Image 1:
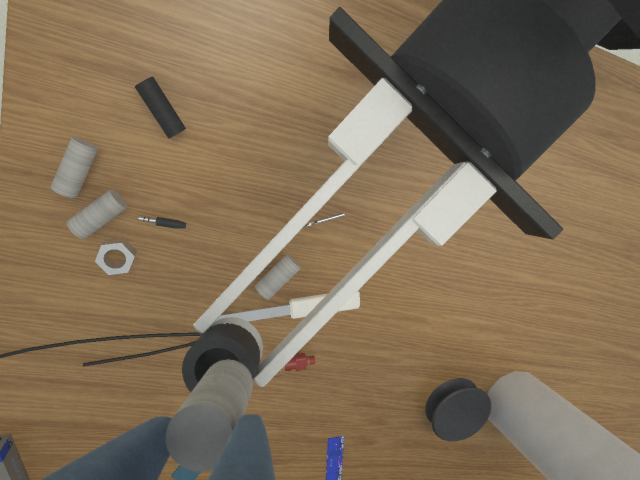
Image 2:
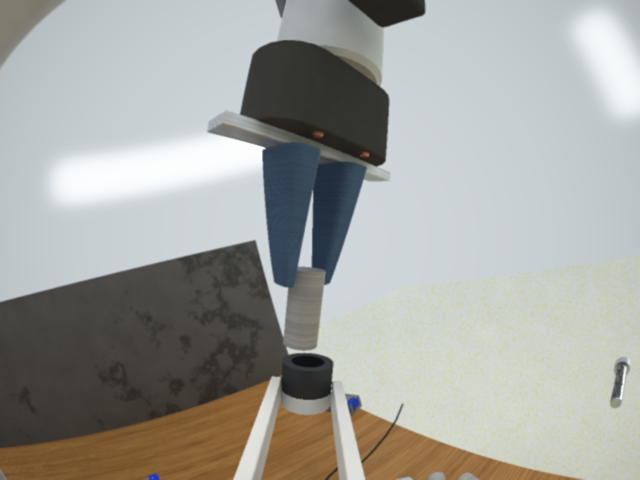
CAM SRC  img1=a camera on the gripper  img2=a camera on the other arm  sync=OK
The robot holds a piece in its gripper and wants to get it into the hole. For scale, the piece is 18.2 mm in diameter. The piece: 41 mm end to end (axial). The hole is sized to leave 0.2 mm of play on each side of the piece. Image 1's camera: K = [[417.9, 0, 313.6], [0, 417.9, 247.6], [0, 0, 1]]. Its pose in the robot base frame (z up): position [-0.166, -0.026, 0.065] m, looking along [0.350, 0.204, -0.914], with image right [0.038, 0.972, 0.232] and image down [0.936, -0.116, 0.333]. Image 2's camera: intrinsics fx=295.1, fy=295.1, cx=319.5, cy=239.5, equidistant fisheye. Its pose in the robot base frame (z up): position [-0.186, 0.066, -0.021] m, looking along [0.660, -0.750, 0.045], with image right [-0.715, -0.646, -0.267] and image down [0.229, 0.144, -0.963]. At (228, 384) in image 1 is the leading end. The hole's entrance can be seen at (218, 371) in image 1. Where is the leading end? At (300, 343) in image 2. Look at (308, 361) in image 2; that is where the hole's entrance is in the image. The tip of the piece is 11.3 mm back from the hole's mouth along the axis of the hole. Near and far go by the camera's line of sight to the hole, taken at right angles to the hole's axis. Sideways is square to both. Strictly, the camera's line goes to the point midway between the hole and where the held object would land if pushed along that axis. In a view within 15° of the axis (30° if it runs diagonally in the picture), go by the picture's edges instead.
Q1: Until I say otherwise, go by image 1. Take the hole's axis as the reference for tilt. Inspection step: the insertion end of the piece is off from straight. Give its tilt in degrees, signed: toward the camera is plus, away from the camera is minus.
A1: -4.6°
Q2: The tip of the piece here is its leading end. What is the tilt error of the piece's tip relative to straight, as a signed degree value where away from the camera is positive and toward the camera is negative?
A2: +4.6°
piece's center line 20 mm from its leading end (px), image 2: (303, 308)
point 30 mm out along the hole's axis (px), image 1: (196, 408)
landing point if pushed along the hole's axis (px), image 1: (234, 371)
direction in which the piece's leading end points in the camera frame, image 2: [-0.11, 0.99, 0.03]
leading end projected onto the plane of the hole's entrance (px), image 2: (299, 363)
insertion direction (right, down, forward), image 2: [-0.07, 1.00, -0.04]
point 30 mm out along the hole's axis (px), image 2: (311, 309)
